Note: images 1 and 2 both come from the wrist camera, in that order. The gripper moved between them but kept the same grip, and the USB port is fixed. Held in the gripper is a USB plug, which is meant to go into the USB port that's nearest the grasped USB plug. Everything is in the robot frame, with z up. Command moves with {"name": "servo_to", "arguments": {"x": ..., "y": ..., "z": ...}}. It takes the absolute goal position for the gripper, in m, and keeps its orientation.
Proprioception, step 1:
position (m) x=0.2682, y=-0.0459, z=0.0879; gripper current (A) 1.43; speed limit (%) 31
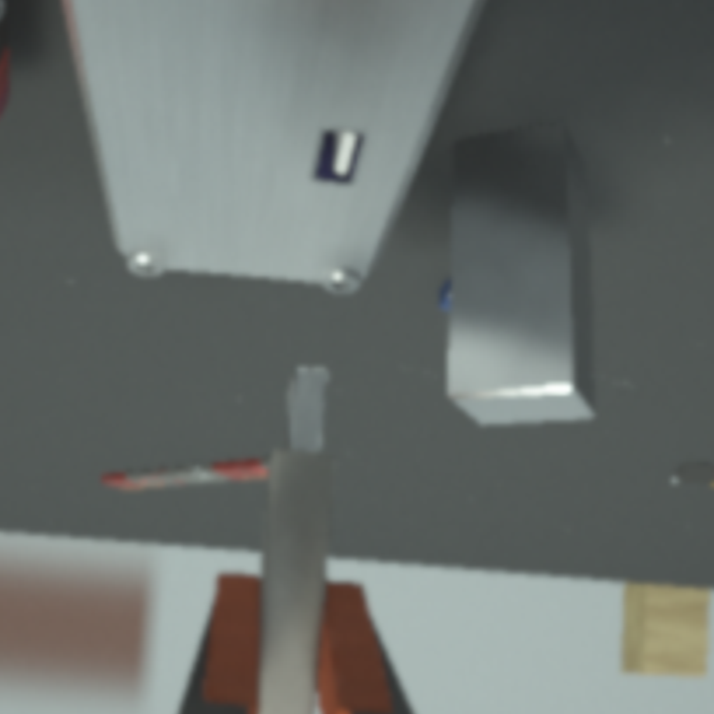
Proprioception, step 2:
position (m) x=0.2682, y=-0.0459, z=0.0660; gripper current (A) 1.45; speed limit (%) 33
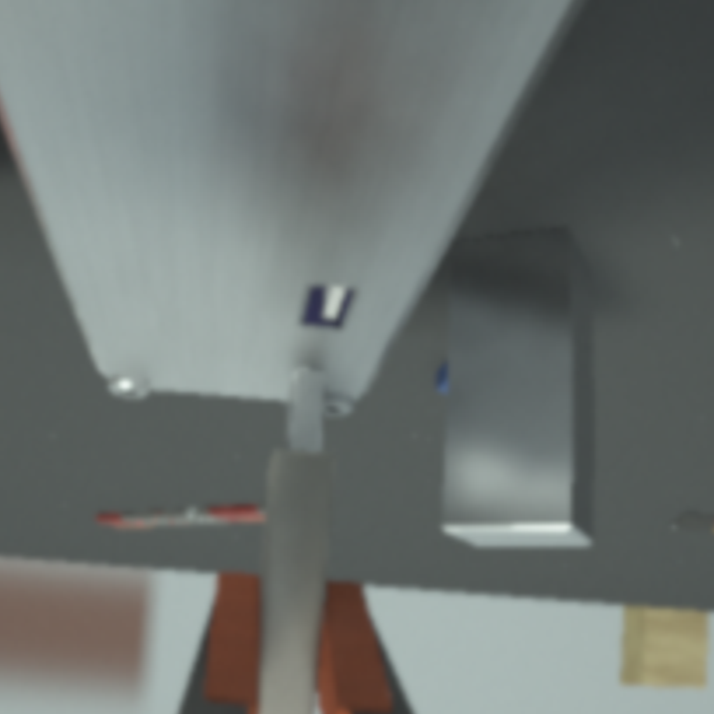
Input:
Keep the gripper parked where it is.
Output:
{"name": "servo_to", "arguments": {"x": 0.2682, "y": -0.0459, "z": 0.0660}}

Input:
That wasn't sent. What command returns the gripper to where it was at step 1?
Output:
{"name": "servo_to", "arguments": {"x": 0.2682, "y": -0.0459, "z": 0.0879}}

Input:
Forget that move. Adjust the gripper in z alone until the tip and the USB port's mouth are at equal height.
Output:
{"name": "servo_to", "arguments": {"x": 0.2682, "y": -0.0459, "z": 0.0652}}
